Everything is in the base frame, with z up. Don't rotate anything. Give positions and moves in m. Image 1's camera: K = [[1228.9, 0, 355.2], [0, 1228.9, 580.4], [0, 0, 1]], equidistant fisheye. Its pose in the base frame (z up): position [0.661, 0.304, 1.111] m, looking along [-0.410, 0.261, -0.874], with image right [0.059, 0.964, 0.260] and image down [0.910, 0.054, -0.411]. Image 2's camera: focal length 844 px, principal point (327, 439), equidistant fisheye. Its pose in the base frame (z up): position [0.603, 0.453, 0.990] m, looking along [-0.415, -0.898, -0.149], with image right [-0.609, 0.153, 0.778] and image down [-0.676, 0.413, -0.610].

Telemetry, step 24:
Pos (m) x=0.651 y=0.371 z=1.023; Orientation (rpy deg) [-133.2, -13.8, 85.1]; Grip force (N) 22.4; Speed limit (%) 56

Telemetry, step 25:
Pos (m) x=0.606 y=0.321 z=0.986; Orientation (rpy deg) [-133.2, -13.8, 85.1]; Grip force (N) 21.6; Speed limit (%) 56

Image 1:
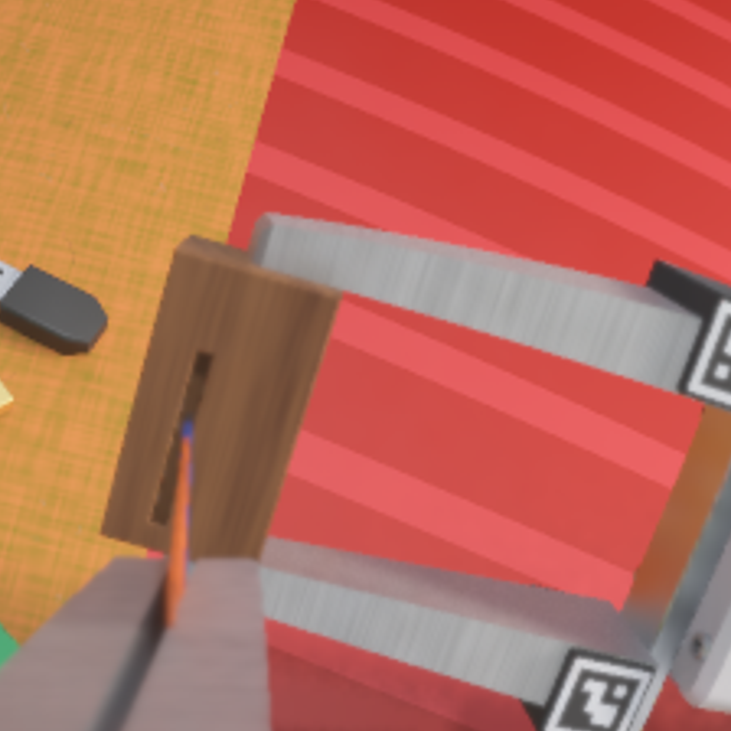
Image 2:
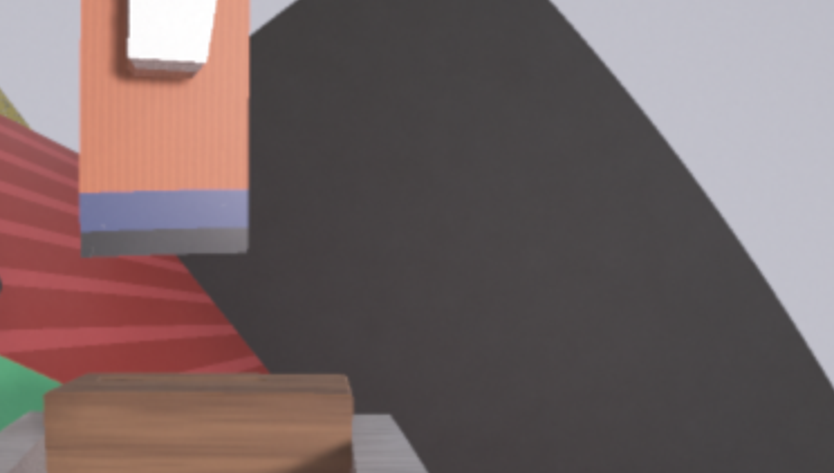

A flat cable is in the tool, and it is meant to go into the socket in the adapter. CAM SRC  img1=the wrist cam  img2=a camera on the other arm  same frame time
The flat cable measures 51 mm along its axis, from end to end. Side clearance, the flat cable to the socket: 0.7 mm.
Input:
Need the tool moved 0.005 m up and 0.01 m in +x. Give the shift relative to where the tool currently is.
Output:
x=0.010 y=0.000 z=0.005
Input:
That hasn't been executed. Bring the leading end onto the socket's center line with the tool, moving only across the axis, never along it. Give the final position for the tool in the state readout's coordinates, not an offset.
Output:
x=0.604 y=0.317 z=0.987
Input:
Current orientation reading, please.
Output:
[-133.2, -13.8, 85.1]
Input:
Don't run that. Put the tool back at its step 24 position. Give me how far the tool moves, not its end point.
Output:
x=0.045 y=0.050 z=0.037
